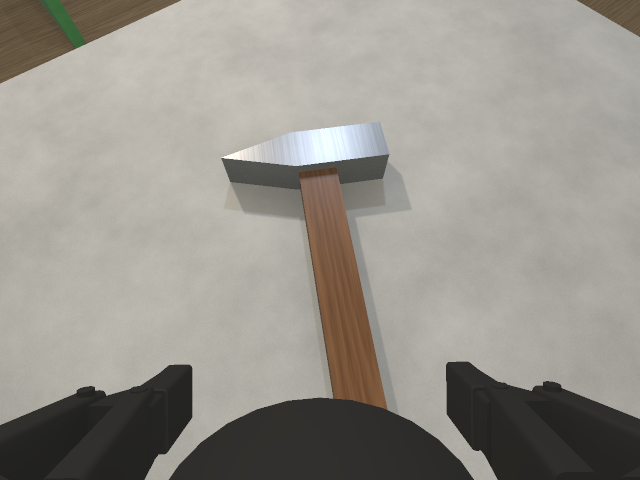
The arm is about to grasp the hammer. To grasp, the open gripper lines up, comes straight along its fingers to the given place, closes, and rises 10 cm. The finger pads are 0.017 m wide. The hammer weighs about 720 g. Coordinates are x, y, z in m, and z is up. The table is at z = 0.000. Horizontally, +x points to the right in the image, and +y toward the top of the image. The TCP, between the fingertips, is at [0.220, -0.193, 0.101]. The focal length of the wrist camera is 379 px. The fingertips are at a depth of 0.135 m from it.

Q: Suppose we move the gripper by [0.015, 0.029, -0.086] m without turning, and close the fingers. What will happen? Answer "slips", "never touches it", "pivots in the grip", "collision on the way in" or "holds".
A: pivots in the grip
